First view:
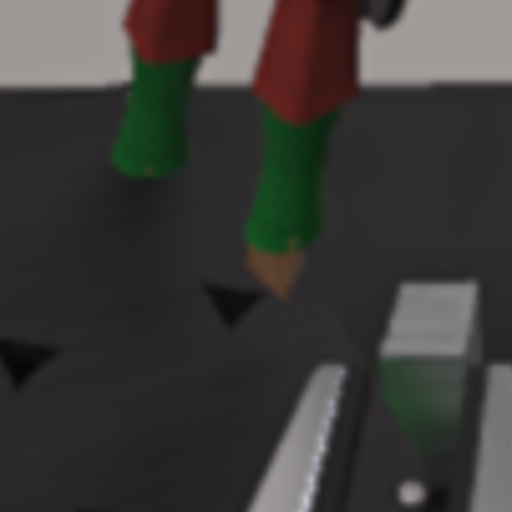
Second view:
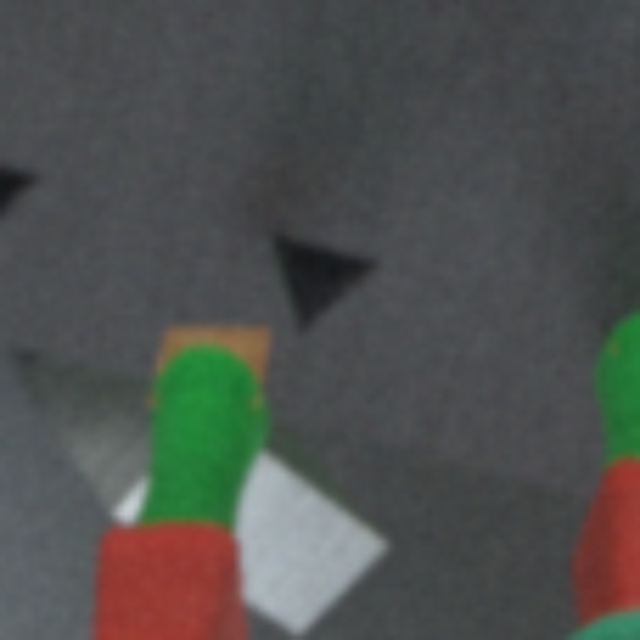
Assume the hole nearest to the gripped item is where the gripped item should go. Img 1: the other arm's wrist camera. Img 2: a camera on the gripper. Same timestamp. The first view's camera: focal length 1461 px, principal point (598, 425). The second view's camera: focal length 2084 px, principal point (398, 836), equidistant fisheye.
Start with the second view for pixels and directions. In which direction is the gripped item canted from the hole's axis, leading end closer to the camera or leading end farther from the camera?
Farther
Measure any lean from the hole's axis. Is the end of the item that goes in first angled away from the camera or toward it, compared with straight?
away
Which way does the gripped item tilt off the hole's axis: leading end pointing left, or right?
Left
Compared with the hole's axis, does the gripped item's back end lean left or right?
Right
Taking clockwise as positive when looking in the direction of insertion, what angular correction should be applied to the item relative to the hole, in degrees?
15°
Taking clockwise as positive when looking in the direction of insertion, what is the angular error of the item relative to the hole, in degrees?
-15°
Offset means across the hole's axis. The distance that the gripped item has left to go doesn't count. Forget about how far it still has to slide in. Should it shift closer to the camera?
Yes
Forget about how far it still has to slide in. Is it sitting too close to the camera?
No
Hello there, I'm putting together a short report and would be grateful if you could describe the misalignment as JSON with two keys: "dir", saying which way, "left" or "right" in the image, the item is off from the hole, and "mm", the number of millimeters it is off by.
{"dir": "left", "mm": 7}
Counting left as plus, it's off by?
7 mm
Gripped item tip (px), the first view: (278, 277)
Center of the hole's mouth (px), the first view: (232, 301)
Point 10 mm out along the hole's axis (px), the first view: (240, 269)
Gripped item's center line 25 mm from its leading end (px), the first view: (292, 180)
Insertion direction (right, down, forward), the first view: [-0.35, 0.52, 0.78]
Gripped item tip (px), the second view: (220, 352)
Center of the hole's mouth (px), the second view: (314, 277)
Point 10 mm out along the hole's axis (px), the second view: (301, 319)
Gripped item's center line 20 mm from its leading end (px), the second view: (202, 448)
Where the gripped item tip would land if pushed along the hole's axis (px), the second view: (245, 286)
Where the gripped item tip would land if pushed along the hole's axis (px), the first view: (264, 325)
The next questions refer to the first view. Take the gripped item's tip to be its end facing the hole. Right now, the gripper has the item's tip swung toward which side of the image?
Right
